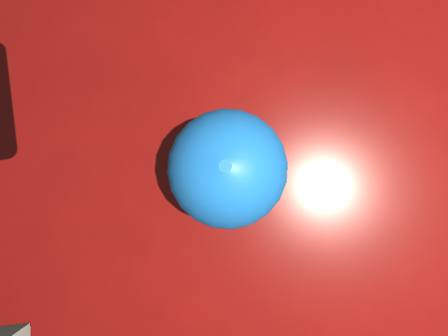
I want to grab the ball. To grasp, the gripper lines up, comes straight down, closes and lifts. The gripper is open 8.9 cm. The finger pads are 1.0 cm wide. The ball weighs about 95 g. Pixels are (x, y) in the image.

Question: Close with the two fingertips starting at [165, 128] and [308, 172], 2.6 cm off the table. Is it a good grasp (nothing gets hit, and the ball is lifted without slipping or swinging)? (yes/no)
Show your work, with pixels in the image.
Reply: Way in: clear.
The fingers overlap it by 4.0 cm from their tips.
Width at the pads: 6.5 cm
Once gripped, the pads press on it about 10° from head-on.
Weight: about 95 g
Center of mass: [227, 167], 1.1 cm horizontally from the middle of where it's gripped
The pads can hold that.
Answer: yes
